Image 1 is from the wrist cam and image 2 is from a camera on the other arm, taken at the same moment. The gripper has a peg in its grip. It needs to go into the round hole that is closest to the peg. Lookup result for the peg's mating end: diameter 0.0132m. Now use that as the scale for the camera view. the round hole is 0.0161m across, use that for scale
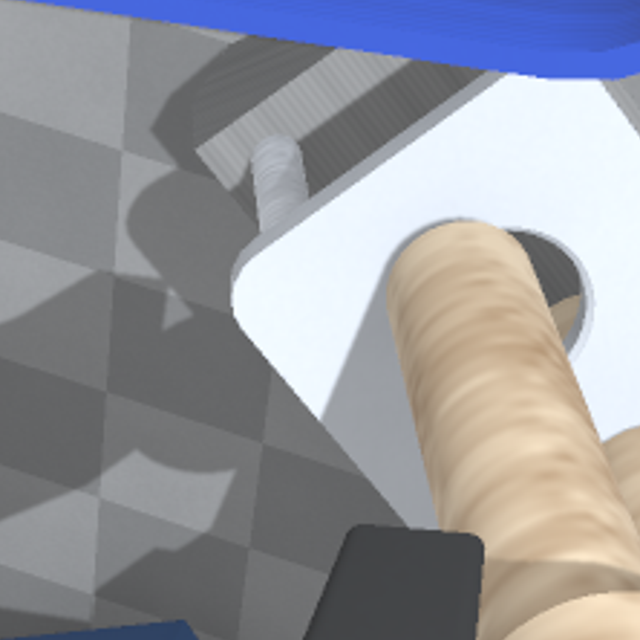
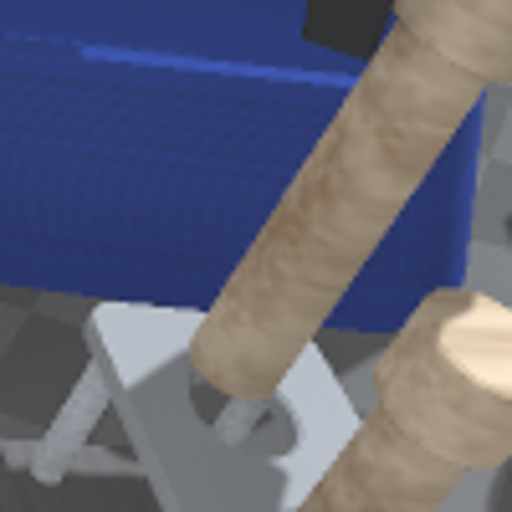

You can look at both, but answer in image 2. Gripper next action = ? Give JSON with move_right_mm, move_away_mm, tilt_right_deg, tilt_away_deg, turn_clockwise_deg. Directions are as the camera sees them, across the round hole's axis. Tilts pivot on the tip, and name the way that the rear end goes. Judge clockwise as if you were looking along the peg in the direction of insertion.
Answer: {"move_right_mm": 4.9, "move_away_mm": -3.4, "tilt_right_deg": 0, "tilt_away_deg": 0, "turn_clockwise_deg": 0}
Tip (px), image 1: (460, 290)
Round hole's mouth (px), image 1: (501, 316)
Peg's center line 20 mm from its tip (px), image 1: (498, 411)
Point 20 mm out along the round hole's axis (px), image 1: (542, 437)
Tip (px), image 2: (232, 365)
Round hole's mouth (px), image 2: (246, 410)
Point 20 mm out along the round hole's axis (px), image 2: (319, 304)
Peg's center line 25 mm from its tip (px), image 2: (324, 229)
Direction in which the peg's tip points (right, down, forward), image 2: [-0.51, 0.79, 0.33]
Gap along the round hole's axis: 0.25 cm
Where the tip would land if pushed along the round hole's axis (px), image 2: (224, 378)
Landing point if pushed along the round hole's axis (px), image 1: (456, 277)
